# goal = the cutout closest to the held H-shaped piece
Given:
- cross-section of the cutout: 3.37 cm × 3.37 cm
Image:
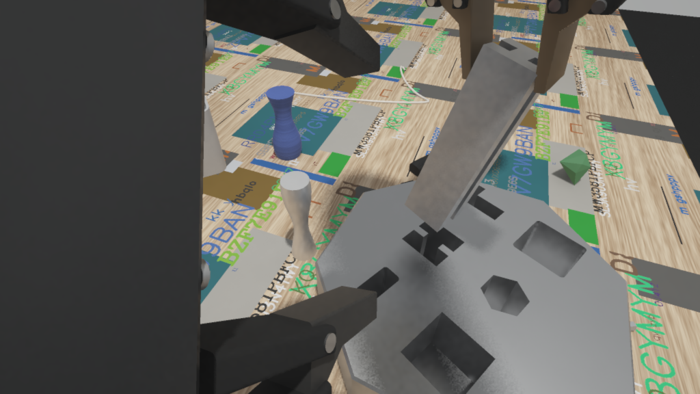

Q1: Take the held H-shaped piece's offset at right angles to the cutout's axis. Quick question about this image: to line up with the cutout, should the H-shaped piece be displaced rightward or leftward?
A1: It should be displaced rightward.
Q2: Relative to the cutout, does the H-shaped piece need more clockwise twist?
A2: Yes.
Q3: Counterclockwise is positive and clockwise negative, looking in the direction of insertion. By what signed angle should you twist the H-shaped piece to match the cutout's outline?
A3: -4°
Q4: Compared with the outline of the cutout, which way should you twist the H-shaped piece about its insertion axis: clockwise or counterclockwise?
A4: Twist it clockwise.
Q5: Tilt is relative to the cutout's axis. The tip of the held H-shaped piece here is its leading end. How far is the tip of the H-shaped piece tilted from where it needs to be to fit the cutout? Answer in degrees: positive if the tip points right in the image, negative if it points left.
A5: -13°
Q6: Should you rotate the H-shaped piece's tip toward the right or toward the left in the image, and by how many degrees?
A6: Toward the right, 13°
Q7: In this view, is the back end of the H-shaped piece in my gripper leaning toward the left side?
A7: No
